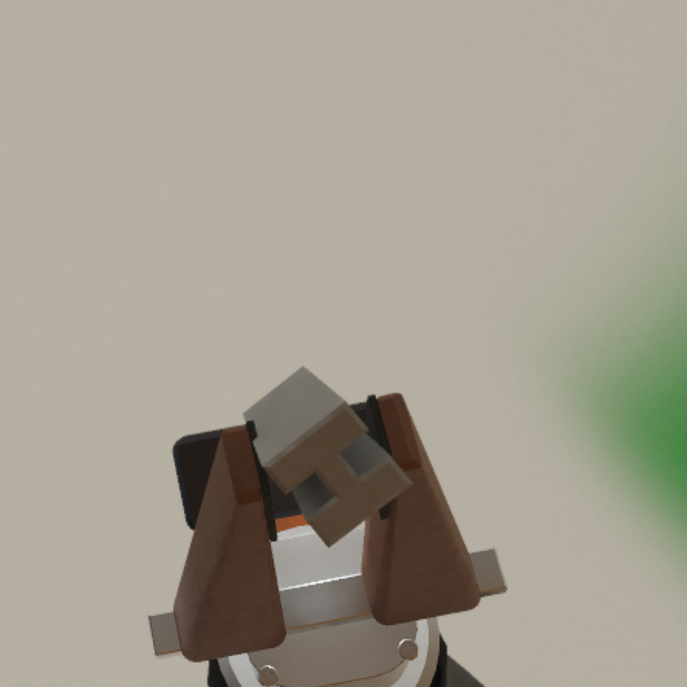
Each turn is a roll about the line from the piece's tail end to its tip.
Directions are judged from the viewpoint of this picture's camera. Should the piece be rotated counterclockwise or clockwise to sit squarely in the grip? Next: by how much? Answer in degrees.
Clockwise, 26°
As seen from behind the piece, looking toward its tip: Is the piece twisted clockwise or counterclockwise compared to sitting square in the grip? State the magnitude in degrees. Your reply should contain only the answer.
Clockwise, 26°
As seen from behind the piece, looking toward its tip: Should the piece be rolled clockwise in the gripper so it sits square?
No
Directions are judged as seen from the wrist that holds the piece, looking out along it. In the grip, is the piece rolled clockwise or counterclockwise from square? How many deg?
Clockwise, 26°
